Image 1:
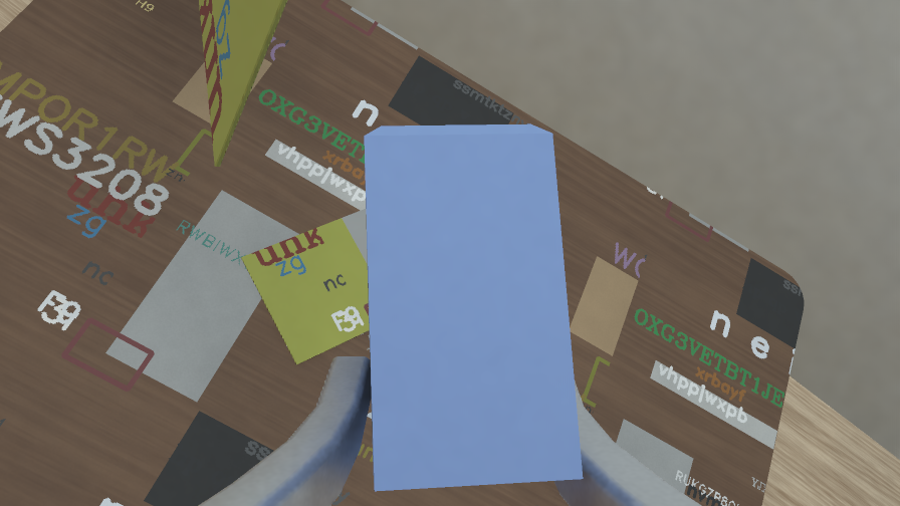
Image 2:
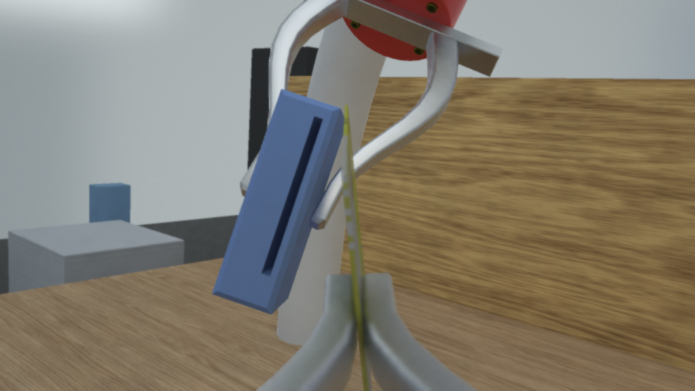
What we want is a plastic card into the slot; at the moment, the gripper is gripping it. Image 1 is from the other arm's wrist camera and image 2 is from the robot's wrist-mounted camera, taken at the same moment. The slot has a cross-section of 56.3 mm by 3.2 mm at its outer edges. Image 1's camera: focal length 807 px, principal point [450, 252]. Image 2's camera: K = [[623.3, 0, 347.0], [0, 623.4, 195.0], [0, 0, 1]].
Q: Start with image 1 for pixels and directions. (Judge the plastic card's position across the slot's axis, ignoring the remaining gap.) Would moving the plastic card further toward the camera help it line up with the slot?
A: No

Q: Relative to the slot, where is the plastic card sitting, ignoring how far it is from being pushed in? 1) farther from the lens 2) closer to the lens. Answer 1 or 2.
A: 2

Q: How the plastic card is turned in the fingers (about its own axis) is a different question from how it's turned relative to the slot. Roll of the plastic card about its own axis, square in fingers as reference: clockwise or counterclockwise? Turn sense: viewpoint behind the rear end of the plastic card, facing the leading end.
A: counterclockwise

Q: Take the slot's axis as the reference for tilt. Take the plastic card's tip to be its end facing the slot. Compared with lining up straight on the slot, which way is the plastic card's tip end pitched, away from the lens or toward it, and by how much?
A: Toward the lens, 15°

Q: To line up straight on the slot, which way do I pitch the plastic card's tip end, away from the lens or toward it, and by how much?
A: Away from the lens, 15°

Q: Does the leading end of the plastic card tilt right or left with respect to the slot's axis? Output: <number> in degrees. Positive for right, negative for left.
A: 7

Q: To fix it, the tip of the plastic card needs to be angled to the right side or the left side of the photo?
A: It needs to be angled to the left side.

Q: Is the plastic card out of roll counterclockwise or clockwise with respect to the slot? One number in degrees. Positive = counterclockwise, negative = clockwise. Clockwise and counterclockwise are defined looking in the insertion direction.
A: 24
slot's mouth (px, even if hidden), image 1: [403, 205]
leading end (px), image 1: [259, 62]
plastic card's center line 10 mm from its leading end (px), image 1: [253, 13]
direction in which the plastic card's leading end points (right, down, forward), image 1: [0.21, 0.86, -0.46]
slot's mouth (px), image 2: [292, 196]
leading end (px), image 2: [355, 193]
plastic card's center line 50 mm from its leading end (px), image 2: [357, 251]
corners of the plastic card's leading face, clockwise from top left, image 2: [345, 109], [348, 109], [364, 271], [361, 271]
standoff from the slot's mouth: 20.5 mm
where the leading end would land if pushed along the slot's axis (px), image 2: [357, 194]
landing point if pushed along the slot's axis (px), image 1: [259, 193]

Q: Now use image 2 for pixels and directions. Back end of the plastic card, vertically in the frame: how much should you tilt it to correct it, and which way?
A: 17°, up

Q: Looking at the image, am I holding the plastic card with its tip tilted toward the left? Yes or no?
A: Yes
